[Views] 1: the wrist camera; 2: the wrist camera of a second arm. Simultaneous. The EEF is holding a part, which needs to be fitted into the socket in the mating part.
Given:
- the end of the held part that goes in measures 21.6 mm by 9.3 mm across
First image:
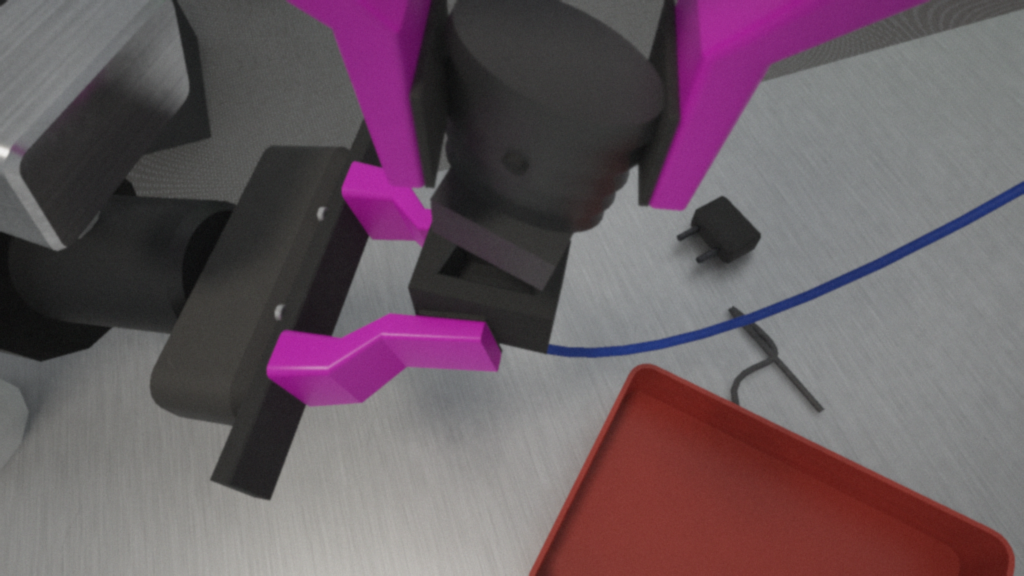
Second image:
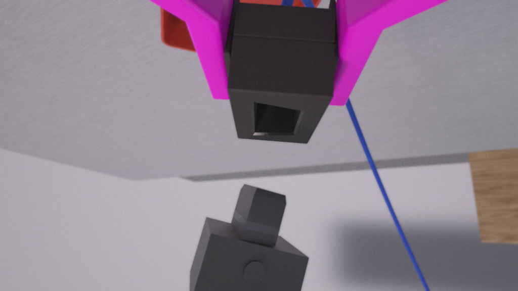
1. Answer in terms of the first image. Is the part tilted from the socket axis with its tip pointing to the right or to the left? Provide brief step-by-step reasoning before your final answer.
Tip at x=509, y=233
50 mm back along its center line: x=541, y=118
If it were straight, that would be at x=514, y=59
The difference has a component of 26.0 px to the right
At about 6.56 px/mm, that's 26.0 / 6.56 = 4.0 mm
Its back end leans asin(4.0 / 50) = 5° that way, so its tip points to the left
=> Left
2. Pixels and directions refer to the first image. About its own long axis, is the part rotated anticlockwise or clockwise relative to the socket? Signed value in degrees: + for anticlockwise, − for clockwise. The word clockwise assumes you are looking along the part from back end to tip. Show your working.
Across its tip, its midline runs from x=473, y=214 to x=545, y=253
Matched to the socket, that would run from x=469, y=222 to x=549, y=244
So it's rolled about 14° clockwise
=> -14
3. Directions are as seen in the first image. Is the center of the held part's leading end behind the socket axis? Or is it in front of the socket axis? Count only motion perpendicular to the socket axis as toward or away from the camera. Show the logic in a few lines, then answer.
The first image: tip at x=509, y=233, socket at x=491, y=262
The second image: tip at x=264, y=189, socket at x=275, y=122
Let g be the gap along the axis, d the offset away from the first image's camera, and s the offset to the right in the first image
s ≈ 4.3 mm
In the first image it looks 6.5 mm out along the axis: 0.5 g + 0.87 d - 0.02 s = 6.5
In the second image it looks 18.6 mm out along the axis: 0.94 g - 0.07 d + 0.33 s = 18.6
Solving: g = 18.1 mm, d = -2.8 mm
=> In front
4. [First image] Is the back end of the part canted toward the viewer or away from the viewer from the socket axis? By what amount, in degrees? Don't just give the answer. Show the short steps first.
Tip at x=509, y=233
50 mm back along its center line: x=541, y=118
If it were straight, that would be at x=514, y=59
The difference has a component of 52.3 px toward the viewer
At about 4.82 px/mm, that's 52.3 / 4.82 = 10.9 mm
Its back end leans asin(10.9 / 50) = 13° that way, so its tip points away from the viewer
=> 13° toward
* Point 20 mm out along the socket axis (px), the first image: x=490, y=218
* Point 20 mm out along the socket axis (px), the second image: x=270, y=194
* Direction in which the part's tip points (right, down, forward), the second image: [0.27, -0.95, 0.13]
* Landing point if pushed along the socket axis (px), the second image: x=268, y=127
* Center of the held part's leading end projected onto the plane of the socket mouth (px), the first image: x=508, y=272
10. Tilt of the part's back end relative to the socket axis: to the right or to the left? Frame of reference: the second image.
Left
